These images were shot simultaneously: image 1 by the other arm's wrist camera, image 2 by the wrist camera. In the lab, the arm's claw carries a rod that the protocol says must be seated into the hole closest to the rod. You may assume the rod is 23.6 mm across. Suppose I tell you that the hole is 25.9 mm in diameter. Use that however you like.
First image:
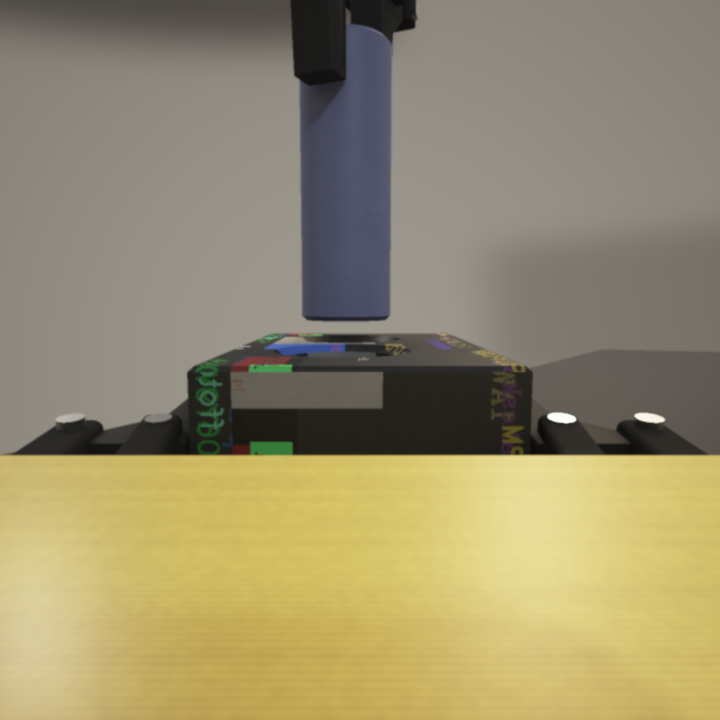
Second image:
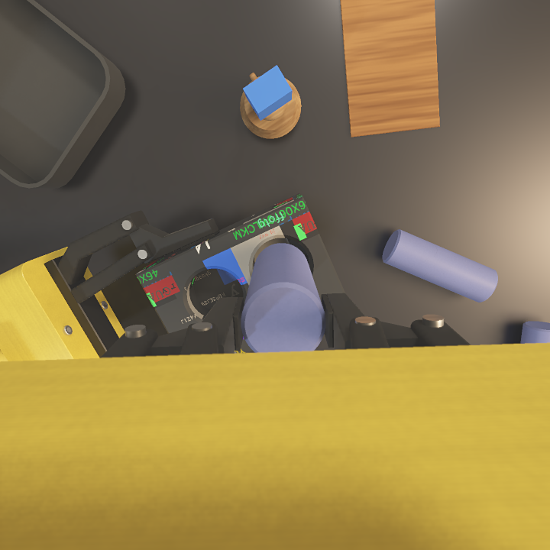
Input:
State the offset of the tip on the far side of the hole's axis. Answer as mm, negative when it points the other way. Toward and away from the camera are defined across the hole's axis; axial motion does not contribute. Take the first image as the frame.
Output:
0
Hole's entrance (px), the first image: [346, 338]
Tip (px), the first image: [346, 319]
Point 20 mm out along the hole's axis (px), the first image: [346, 263]
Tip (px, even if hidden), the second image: [281, 269]
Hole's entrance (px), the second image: [281, 267]
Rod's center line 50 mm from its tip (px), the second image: [282, 303]
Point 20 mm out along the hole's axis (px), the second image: [281, 277]
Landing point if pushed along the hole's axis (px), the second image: [281, 267]
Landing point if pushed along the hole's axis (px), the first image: [346, 338]
